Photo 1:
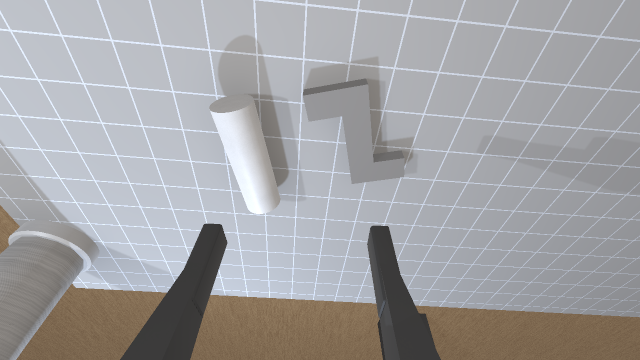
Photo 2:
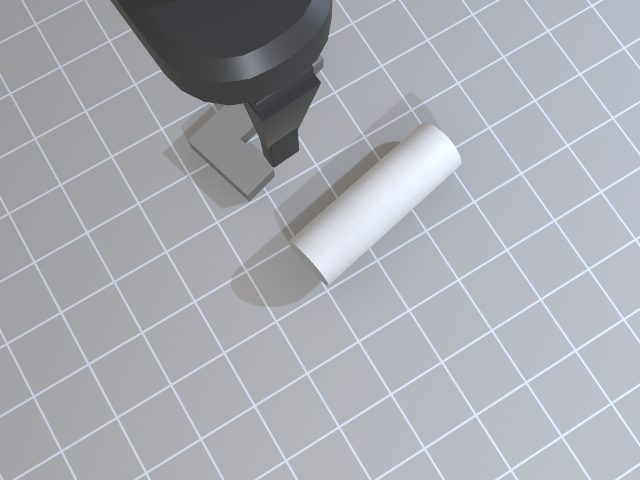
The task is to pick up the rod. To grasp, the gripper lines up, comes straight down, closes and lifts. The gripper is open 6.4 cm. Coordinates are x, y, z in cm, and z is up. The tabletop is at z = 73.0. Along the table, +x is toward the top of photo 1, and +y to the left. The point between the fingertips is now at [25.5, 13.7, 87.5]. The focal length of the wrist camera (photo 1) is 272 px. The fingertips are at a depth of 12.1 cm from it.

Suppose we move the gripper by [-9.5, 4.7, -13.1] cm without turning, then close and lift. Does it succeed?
Yes.

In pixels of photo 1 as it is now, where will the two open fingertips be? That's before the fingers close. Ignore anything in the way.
[235, 193] and [296, 194]
